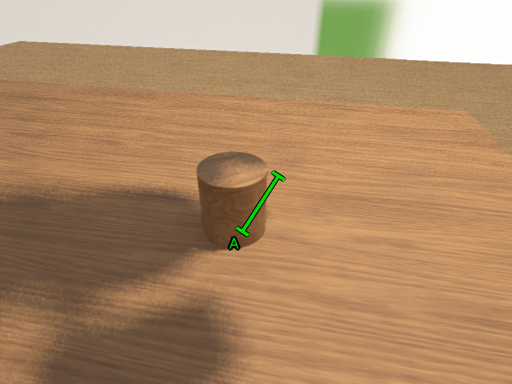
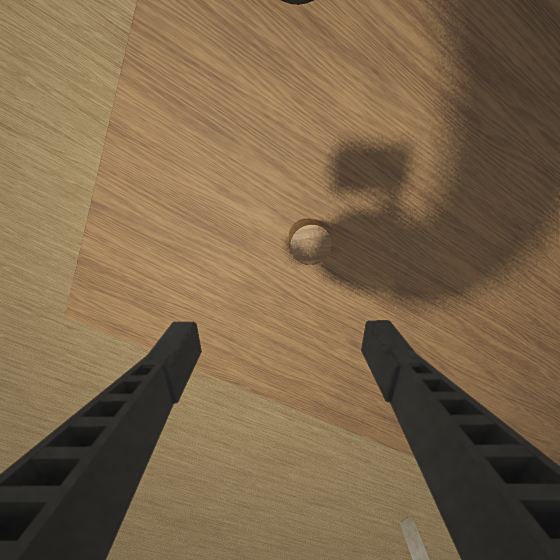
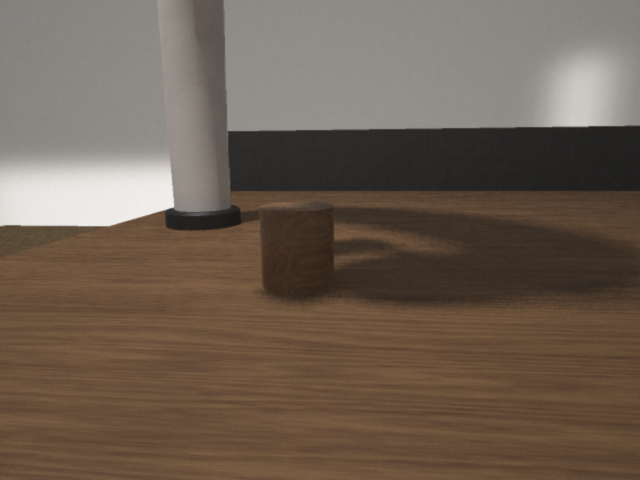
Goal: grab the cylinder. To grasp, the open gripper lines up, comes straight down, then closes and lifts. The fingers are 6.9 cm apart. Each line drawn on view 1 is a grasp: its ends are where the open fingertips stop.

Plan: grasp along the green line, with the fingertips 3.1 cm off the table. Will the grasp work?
No.
